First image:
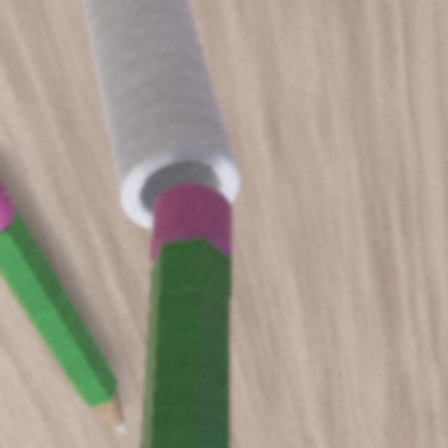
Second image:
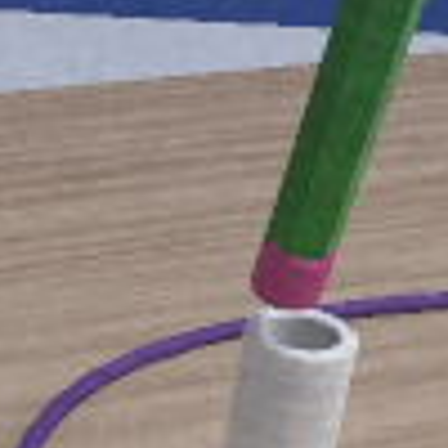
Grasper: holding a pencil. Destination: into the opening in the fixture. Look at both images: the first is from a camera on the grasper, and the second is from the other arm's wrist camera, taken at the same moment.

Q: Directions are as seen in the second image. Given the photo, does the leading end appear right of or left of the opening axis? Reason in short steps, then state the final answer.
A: Leading end at (283, 293), opening at (301, 330)
Gap along the axis ≈ 5.9 mm
Pushed straight in, it lands at (276, 330)
Its miss has a component of 24.6 px left
Scale that way ≈ 7.07 px/mm
Offset = 24.6 / 7.07 = 3.5 mm
Answer: left

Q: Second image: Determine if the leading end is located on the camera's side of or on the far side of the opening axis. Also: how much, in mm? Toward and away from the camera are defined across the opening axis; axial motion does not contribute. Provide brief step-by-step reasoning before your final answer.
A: The second image: leading end at (283, 293), opening at (301, 330)
The first image: leading end at (193, 205), opening at (181, 192)
Let g be the gap along the axis, d the offset away from the second image's camera, and s the offset to the right in the second image
s ≈ -3.5 mm
In the second image it looks 4.8 mm out along the axis: 0.9 g + 0.44 d = 4.8
In the first image it looks 1.1 mm across the axis (right is positive): 0.81 d - 0.59 s = 1.1
Solving: g = 5.9 mm, d = -1.2 mm
Answer: camera's side, 1.2 mm

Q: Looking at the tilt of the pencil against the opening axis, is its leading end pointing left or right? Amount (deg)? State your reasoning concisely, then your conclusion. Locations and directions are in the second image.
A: Leading end at (283, 293)
30 mm back along its center line: (344, 114)
If it were straight, that would be at (322, 92)
The difference has a component of 25.9 px right
At about 7.69 px/mm, that's 25.9 / 7.69 = 3.4 mm
Its rear end leans asin(3.4 / 30) = 7° that way, so its leading end points left
Answer: left, 7 deg

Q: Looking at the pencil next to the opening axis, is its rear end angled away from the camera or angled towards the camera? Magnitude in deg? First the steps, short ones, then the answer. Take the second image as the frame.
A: If it were straight, the pencil would be seen about 65° from end-on
It's seen about 55° from end-on
Its rear end leans 65 - 55 = 10° towards the camera, so its leading end points away from the camera
Answer: towards, 10 deg
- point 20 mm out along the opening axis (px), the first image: (209, 308)
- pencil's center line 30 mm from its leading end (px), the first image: (186, 403)
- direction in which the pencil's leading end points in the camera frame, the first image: [0.00, -0.73, 0.68]
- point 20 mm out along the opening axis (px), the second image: (327, 202)
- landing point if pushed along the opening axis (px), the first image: (184, 172)
